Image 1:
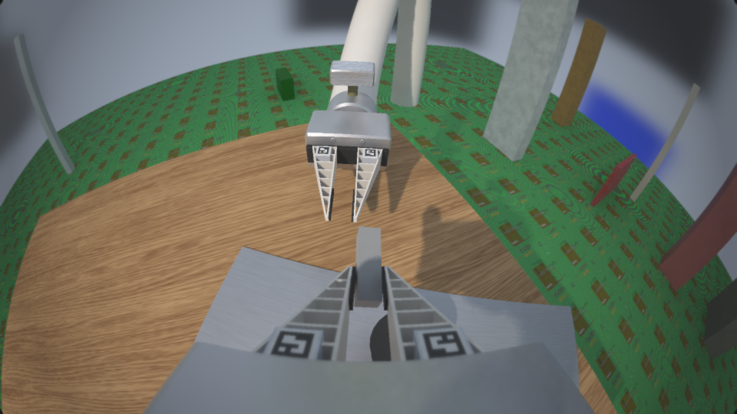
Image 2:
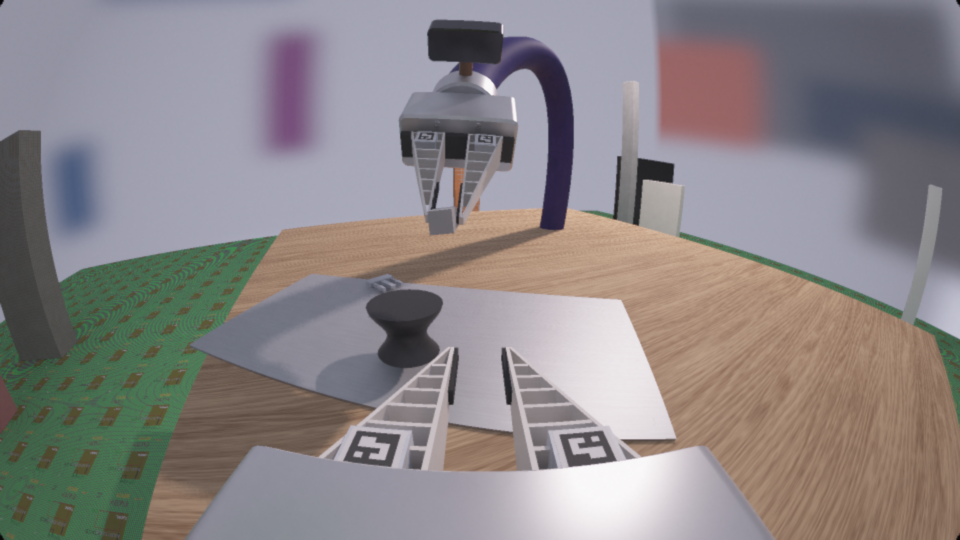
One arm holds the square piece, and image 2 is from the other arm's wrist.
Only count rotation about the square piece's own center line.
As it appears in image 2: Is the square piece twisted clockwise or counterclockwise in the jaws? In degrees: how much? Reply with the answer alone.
9° counterclockwise
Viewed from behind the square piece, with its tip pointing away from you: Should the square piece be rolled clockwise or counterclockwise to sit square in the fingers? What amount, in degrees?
9° counterclockwise
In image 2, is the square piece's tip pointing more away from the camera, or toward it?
toward
